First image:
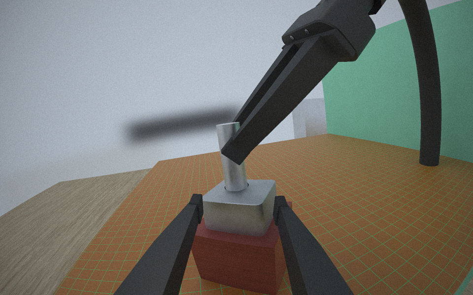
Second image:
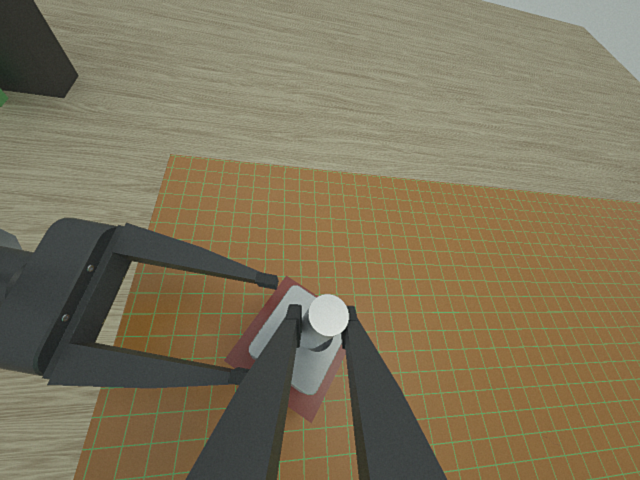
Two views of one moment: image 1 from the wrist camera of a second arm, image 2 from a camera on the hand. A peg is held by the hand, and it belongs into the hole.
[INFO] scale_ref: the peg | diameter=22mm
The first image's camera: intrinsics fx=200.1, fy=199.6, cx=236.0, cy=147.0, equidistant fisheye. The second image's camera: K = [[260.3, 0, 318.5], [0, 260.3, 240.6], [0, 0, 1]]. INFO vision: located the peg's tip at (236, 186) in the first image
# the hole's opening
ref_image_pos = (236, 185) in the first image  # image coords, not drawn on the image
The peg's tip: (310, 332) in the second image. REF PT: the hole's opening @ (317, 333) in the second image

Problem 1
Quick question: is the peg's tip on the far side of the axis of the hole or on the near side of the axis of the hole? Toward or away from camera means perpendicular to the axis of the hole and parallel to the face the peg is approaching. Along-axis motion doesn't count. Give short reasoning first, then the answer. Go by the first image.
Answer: The first image: tip at (236, 186), hole at (236, 185)
The second image: tip at (310, 332), hole at (317, 333)
Let g be the gap along the axis, d the offset away from the first image's camera, and s the offset to the right in the first image
s ≈ 0.0 mm
In the first image it looks -0.9 mm out along the axis: 0.93 g + 0.36 d = -0.9
In the second image it looks -3.9 mm across the axis (down is positive): 0.69 d + 0.73 s = -3.9
Solving: g = 1.2 mm, d = -5.7 mm
=> Near side
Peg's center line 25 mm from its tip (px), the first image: (233, 162)
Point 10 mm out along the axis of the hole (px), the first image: (235, 176)
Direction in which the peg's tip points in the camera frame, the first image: [0.13, 0.98, 0.18]
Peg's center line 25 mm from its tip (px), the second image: (316, 326)
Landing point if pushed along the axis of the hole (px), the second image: (309, 333)
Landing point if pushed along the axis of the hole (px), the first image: (236, 187)
